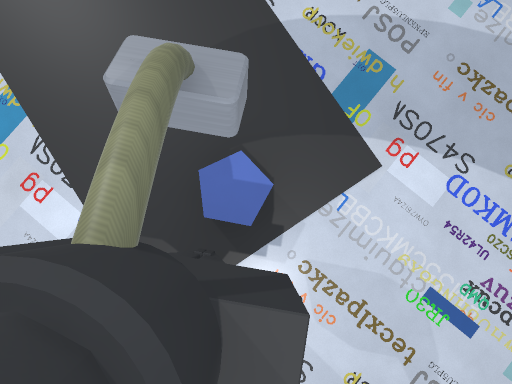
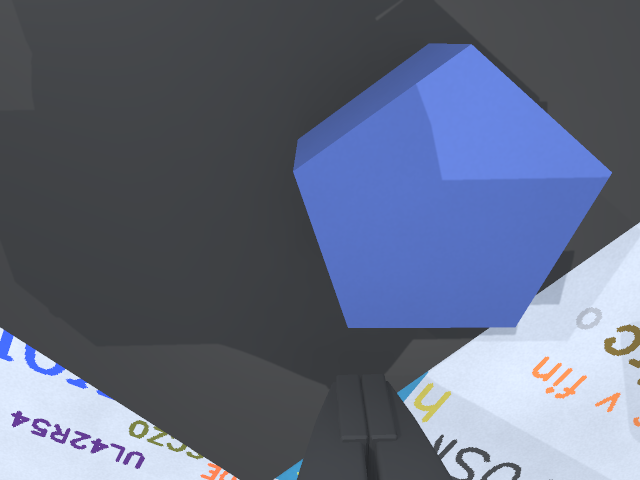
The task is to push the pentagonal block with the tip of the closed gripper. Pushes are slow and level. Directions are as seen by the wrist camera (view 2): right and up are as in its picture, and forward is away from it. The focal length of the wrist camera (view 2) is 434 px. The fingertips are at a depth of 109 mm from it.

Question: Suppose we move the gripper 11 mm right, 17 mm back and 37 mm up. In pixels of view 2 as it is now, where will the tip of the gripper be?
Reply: (415, 261)

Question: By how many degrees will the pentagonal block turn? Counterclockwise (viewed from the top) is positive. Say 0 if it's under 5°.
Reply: 0

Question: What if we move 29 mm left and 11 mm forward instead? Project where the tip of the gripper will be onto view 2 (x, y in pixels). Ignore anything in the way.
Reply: (251, 389)

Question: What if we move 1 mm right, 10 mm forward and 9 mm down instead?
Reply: (358, 425)

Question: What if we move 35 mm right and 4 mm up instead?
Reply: (497, 390)

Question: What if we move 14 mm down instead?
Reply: (359, 459)

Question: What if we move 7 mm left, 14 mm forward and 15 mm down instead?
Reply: (331, 439)
